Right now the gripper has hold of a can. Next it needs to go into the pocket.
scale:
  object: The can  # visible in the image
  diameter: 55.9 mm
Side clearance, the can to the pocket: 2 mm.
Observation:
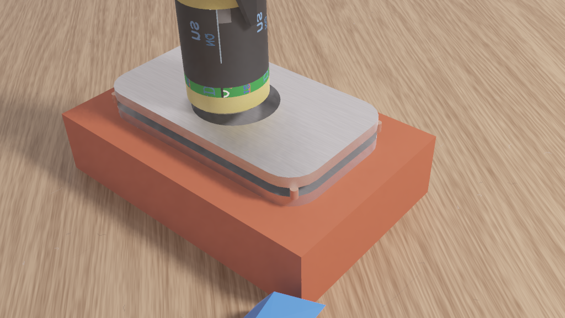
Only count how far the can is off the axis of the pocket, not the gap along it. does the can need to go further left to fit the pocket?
no
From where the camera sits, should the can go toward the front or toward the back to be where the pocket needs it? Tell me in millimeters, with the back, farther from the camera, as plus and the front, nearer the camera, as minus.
-6.2 mm
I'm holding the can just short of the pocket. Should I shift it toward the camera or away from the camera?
I should shift it toward the camera.
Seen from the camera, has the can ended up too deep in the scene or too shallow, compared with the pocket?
Too deep
